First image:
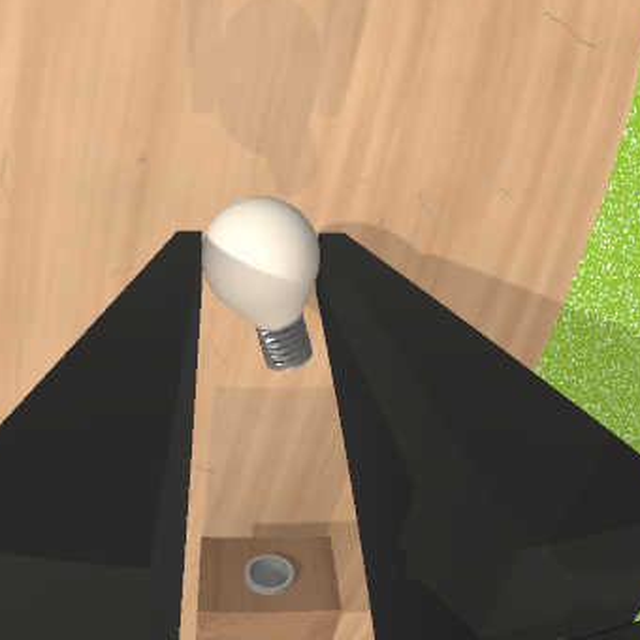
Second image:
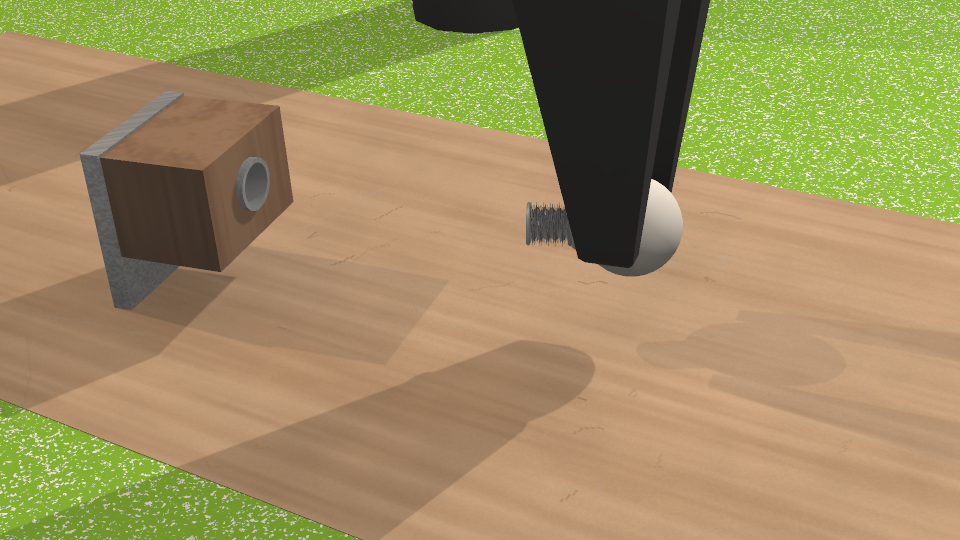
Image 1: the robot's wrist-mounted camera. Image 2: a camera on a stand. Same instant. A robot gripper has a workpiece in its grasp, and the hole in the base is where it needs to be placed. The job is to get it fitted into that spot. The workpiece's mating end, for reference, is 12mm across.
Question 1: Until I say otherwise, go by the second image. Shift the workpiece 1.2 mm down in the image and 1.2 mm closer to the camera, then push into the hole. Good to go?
No. That move goes the wrong way. Tilt the workpiece's rear end 6° down in the image and 16° closer to the camera, pivoting on its leading end. Move the workpiece 1.2 mm up in the image and 1.2 mm closer to the camera. Then push it straight in.
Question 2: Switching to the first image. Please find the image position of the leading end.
(289, 358)
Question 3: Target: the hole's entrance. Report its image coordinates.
(269, 572)
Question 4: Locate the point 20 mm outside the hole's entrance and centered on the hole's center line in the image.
(274, 532)
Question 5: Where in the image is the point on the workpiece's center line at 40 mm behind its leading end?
(245, 205)
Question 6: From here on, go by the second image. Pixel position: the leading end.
(526, 223)
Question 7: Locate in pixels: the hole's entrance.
(256, 184)
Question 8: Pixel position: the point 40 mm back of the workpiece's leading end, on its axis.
(679, 226)
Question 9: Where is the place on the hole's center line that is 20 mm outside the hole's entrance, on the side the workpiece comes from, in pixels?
(319, 192)
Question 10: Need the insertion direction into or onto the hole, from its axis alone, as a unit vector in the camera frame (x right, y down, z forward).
[-0.93, -0.13, 0.34]
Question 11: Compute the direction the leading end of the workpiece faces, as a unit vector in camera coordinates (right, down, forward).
[-1.00, -0.02, 0.07]
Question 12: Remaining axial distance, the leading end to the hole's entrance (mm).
81.1 mm
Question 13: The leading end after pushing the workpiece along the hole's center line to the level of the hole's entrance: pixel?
(257, 188)
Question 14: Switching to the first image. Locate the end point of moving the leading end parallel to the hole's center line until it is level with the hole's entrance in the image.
(267, 568)
